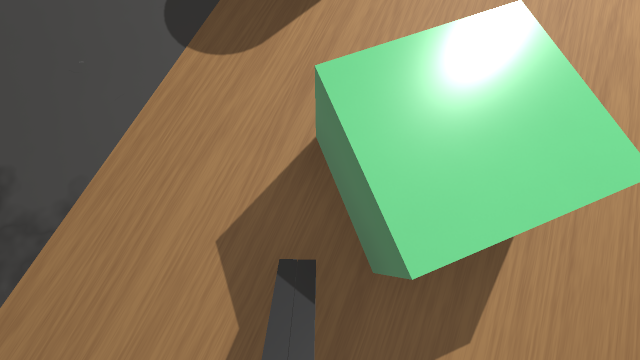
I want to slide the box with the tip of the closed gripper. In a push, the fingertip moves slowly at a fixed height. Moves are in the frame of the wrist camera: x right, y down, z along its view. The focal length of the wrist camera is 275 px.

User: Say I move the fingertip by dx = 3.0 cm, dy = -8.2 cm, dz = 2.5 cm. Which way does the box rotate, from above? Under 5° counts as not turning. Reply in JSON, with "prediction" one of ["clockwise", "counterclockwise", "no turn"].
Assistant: {"prediction": "clockwise"}
